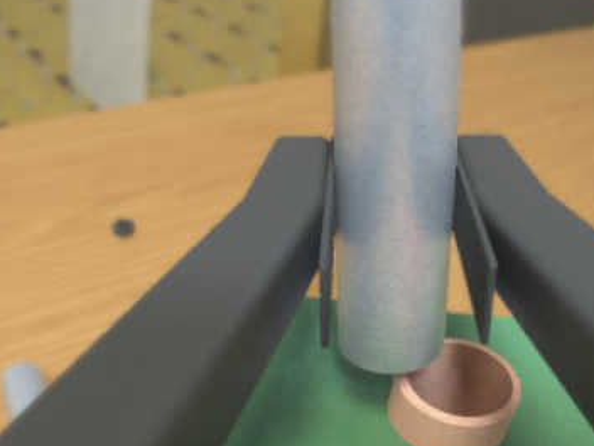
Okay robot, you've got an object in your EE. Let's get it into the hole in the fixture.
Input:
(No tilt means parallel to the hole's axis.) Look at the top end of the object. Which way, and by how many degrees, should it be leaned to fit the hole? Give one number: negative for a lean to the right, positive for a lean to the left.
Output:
-9°
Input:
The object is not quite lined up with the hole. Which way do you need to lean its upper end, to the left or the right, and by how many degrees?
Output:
To the right, 9°
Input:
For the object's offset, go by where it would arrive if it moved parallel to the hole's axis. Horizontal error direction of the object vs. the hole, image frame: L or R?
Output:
L
